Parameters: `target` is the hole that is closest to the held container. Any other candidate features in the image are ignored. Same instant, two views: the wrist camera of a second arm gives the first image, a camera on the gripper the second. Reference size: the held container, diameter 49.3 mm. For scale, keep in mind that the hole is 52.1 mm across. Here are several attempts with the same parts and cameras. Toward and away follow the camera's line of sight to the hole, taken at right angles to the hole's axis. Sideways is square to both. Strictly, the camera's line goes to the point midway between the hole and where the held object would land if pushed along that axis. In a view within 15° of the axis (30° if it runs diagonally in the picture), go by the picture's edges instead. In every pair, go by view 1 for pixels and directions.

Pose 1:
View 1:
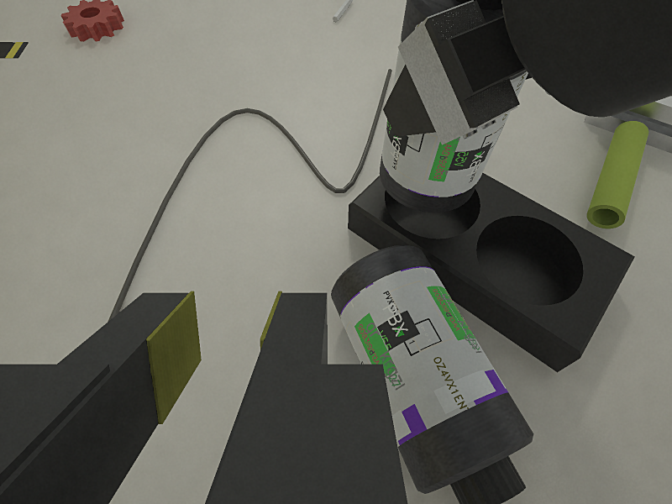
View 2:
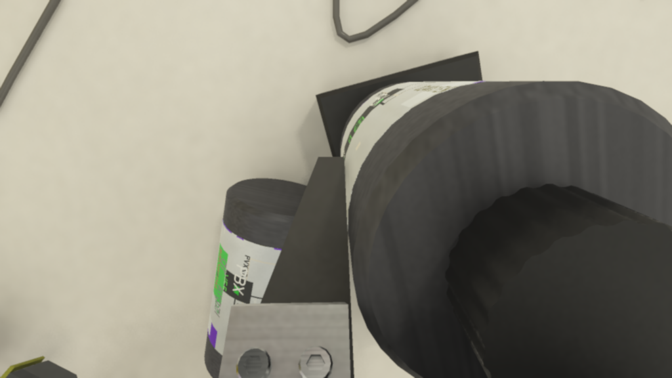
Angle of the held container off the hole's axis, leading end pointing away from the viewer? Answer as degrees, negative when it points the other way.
-2

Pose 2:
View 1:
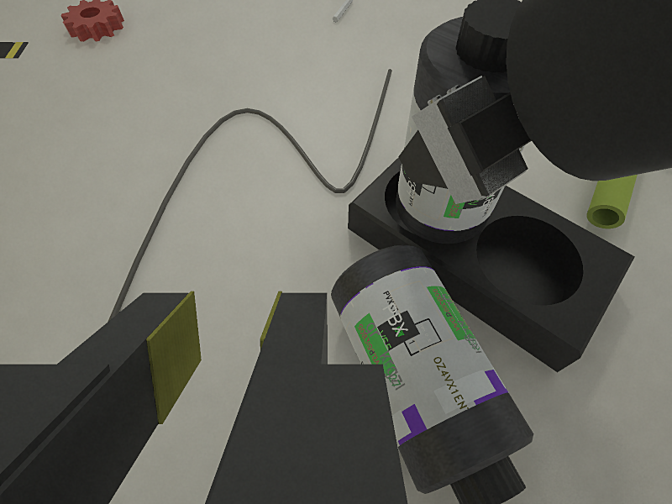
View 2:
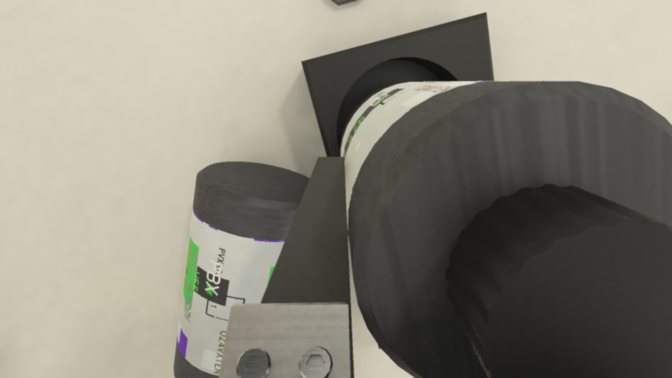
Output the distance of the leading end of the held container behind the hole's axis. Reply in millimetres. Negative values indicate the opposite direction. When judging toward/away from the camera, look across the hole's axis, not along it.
-4.1
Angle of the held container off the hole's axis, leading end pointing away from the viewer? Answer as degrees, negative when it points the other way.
1

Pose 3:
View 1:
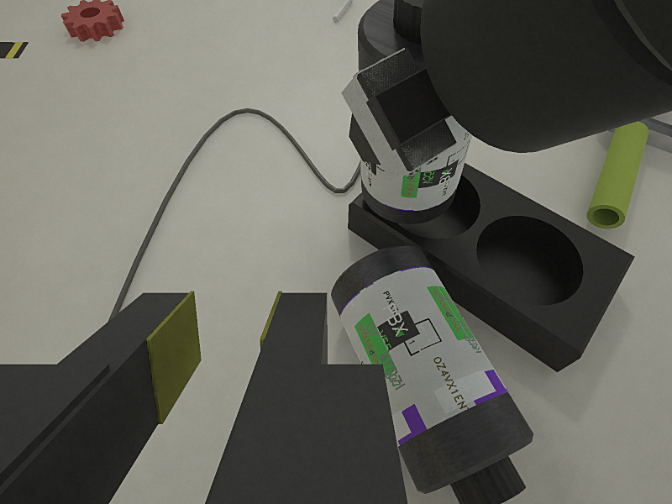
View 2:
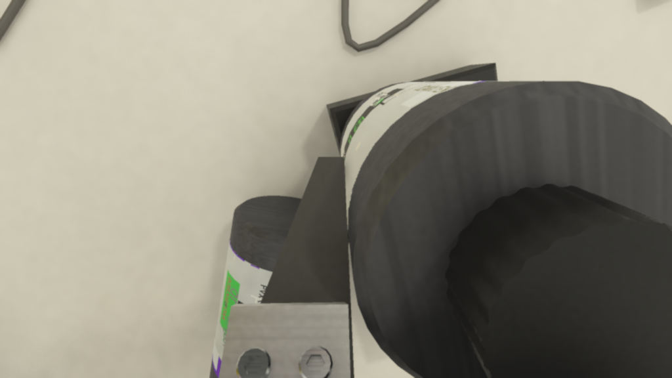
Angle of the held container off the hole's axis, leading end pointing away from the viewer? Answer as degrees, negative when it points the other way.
3

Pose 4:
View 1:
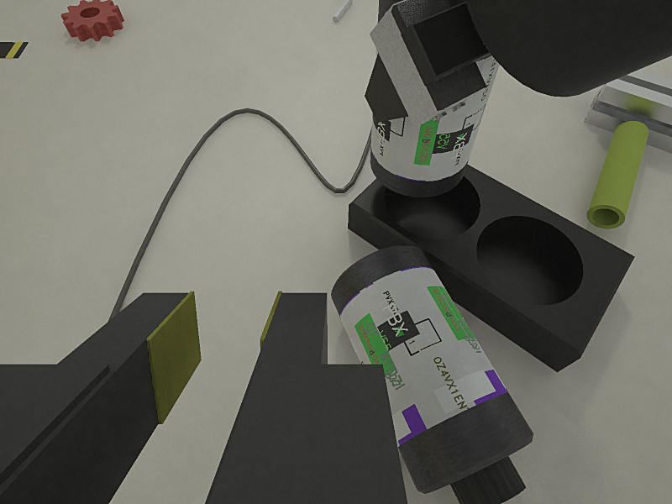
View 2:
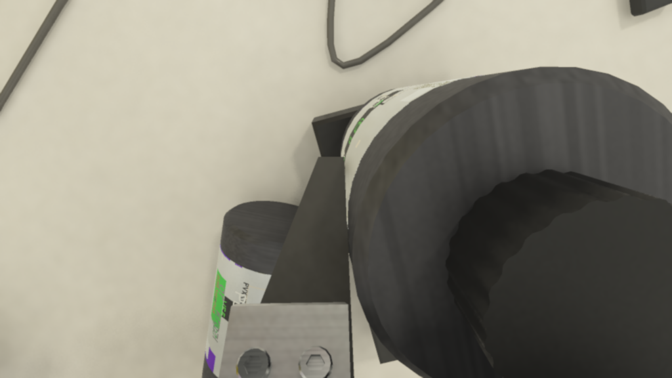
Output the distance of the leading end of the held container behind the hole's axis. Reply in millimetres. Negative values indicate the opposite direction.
6.8
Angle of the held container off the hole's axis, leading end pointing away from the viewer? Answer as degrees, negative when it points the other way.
-1

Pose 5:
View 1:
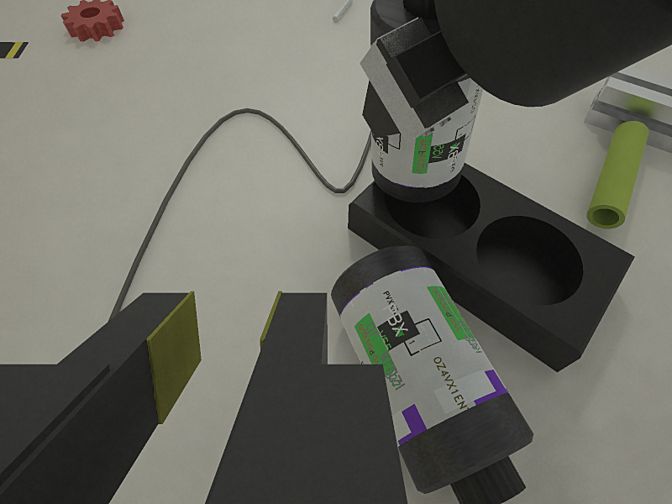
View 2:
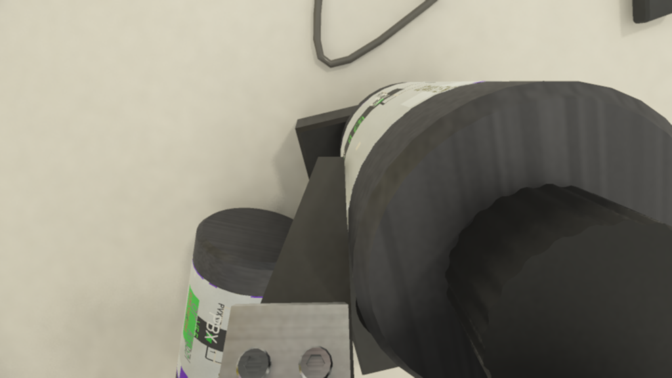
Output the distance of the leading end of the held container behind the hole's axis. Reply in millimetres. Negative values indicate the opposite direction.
13.6

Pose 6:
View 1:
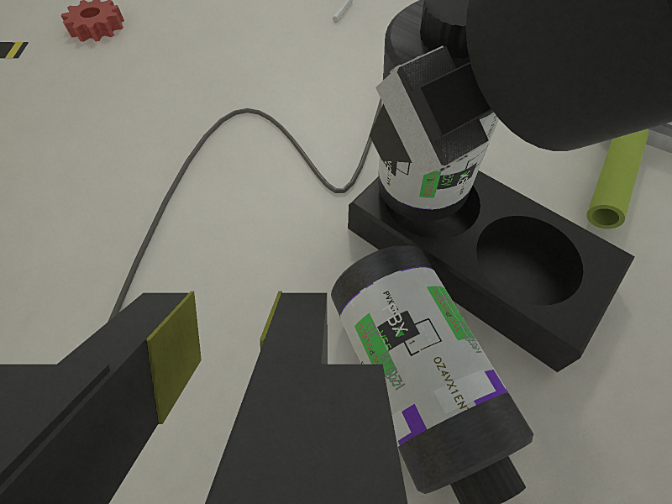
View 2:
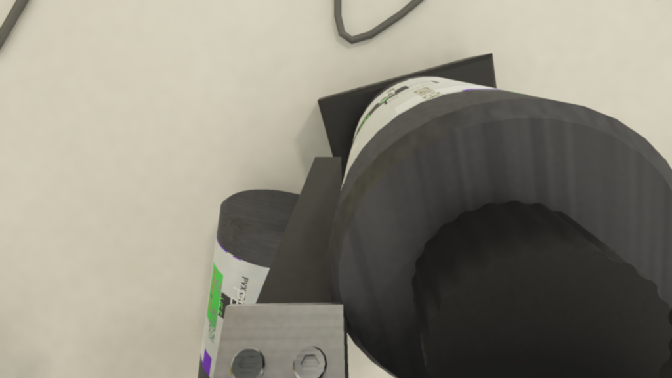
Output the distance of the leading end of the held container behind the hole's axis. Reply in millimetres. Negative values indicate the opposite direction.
5.0
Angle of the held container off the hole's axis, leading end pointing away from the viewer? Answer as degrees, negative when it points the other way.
7
